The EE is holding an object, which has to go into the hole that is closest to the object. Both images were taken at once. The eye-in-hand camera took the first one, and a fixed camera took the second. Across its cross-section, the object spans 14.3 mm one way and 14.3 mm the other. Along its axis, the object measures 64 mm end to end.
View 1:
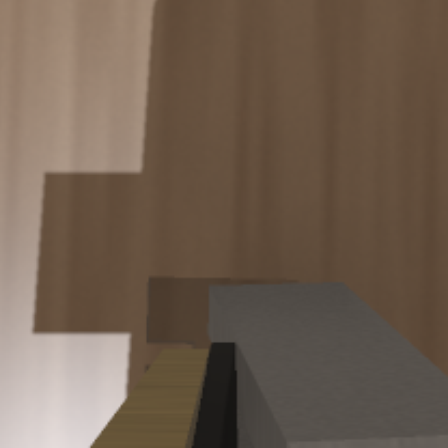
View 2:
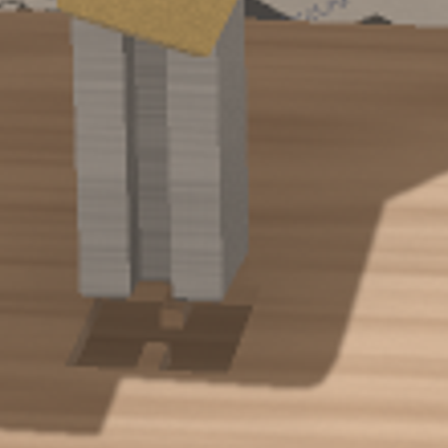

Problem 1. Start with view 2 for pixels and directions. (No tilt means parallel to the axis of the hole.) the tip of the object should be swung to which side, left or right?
right
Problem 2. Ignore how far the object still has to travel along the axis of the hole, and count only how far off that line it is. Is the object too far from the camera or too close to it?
Too far from the camera, by 5.9 mm.
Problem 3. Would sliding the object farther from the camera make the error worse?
Yes
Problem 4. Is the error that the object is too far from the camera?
Yes
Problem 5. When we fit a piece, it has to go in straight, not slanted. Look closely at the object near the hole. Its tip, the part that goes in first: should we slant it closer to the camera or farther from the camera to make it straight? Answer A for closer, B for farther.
B
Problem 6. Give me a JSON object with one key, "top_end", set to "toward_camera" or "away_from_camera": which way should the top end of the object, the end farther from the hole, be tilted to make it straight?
{"top_end": "toward_camera"}
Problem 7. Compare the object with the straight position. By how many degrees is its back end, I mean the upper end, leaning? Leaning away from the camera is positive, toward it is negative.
+9°
